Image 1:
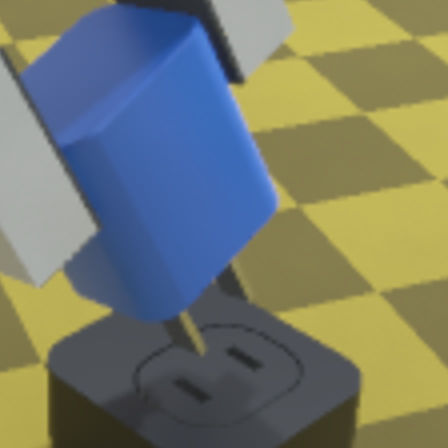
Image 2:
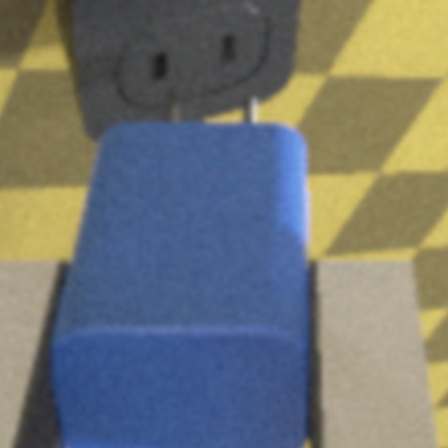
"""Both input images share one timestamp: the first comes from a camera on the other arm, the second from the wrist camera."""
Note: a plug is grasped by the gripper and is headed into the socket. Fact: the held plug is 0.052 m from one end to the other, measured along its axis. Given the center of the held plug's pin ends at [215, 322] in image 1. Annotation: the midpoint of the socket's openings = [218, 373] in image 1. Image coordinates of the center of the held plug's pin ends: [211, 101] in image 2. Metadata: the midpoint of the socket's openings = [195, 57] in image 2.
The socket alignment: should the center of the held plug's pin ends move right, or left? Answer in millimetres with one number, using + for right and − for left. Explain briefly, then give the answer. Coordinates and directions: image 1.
Tip at [215, 322], socket at [218, 373]
Gap along the axis ≈ 10.3 mm
Pushed straight in, it lands at [213, 371]
Its miss has a component of 5.2 px left
Scale that way ≈ 5.96 px/mm
Offset = 5.2 / 5.96 = 0.9 mm
=> 0.9
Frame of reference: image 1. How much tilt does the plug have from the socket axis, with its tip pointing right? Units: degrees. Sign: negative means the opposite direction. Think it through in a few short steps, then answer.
Tip at [215, 322]
50 mm back along its center line: [92, 85]
If it were straight, that would be at [231, 41]
The difference has a component of 135.7 px left
At about 6.96 px/mm, that's 135.7 / 6.96 = 19.5 mm
Its back end leans asin(19.5 / 50) = 23° that way, so its tip points right
=> 23
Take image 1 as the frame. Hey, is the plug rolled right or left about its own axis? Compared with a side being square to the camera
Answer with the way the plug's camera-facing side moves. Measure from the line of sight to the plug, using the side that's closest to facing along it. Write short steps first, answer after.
Across its tip, its midline runs from [188, 352] to [242, 293]
Square to the camera, that would run from [177, 342] to [254, 302]
So it's rolled about 30° right
=> Right
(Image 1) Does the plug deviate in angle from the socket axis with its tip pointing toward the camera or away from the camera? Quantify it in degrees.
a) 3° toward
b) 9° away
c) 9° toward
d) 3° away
b
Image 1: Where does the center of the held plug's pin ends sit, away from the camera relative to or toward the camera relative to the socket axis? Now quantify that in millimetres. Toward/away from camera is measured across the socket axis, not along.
Away, 0.5 mm
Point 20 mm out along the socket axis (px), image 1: [223, 275]
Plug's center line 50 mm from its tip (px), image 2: [183, 384]
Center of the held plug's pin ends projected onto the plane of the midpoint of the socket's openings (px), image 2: [193, 54]
